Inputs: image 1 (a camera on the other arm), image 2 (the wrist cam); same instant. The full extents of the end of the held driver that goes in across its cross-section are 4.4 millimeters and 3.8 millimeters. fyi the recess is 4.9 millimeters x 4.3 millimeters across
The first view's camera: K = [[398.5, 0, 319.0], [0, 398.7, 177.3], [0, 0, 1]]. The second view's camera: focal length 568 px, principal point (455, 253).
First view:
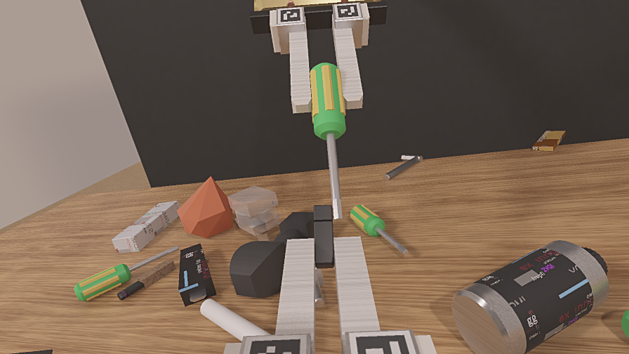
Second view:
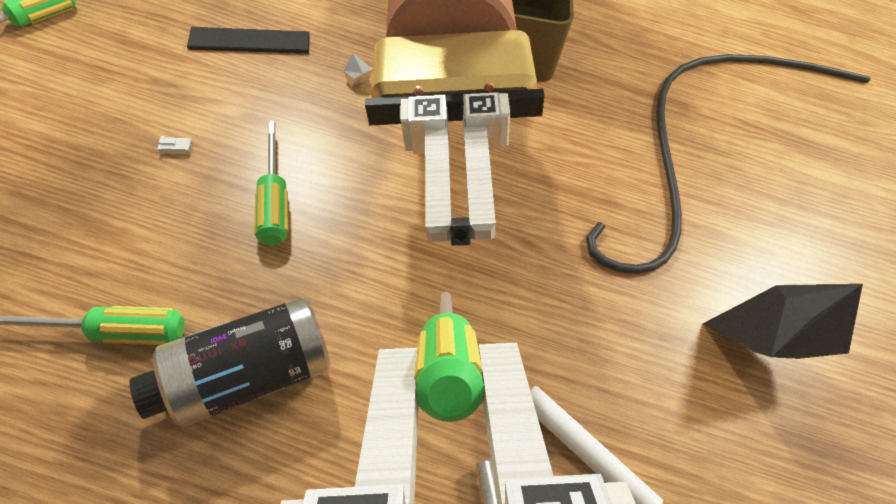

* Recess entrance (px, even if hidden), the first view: (323, 208)
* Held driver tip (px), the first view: (338, 220)
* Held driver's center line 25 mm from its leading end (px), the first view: (333, 171)
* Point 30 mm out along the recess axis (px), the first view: (321, 143)
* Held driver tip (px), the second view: (445, 296)
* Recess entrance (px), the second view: (460, 235)
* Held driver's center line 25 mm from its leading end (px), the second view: (446, 315)
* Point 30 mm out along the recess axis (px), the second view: (459, 248)
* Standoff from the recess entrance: 2.1 mm
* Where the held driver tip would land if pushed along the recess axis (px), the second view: (445, 295)
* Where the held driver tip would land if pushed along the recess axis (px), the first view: (338, 224)
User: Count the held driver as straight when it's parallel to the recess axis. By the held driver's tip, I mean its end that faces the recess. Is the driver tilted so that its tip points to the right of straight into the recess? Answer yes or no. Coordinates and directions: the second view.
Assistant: no
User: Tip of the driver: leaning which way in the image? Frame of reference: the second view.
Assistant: Left
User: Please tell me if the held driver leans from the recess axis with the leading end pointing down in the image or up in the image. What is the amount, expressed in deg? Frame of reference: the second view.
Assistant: 0.8 degrees up
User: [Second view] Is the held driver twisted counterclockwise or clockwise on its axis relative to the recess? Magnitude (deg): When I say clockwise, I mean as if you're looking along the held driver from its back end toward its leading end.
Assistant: 3.0 degrees clockwise
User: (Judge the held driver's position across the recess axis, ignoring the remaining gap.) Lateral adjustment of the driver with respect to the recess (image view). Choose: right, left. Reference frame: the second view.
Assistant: Right
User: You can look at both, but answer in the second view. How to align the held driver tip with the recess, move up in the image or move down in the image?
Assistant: Up
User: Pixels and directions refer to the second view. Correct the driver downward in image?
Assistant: No
